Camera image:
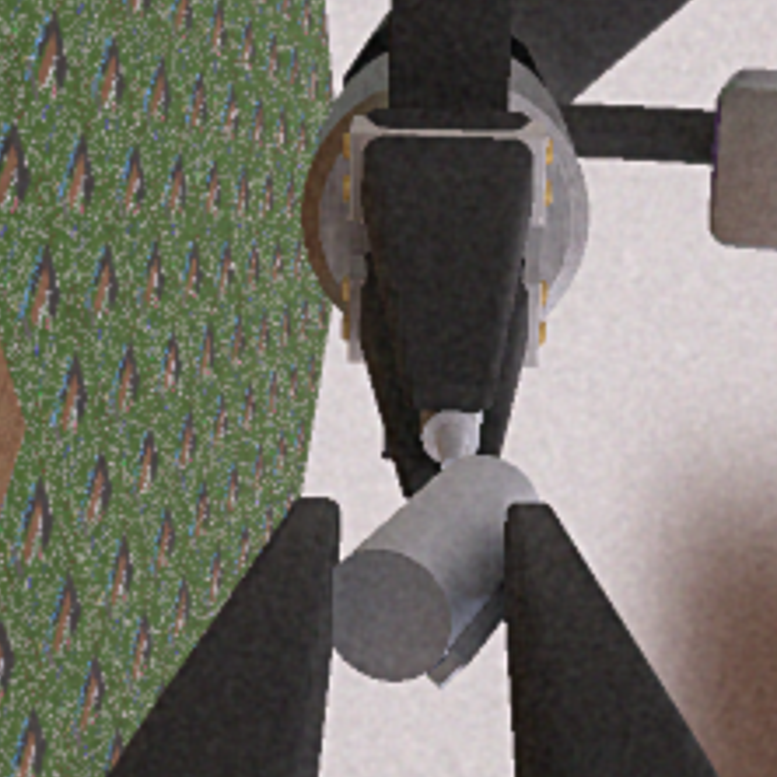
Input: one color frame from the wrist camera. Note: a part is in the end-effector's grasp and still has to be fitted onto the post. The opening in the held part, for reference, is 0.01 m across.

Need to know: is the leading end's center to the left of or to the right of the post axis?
Right
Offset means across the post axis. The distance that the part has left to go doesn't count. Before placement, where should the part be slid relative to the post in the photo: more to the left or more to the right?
It should be slid more to the left.
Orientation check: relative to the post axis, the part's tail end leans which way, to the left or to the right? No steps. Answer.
Left
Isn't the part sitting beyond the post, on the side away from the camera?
No
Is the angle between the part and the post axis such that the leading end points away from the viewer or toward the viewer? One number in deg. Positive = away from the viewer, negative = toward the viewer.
5
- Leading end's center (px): (485, 511)
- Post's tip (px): (451, 467)
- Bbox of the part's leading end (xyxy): [429, 453, 542, 567]
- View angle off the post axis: 21°
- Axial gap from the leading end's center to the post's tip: 2.12 cm
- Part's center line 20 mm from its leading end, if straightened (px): (490, 584)
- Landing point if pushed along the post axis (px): (481, 446)
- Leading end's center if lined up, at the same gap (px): (452, 533)
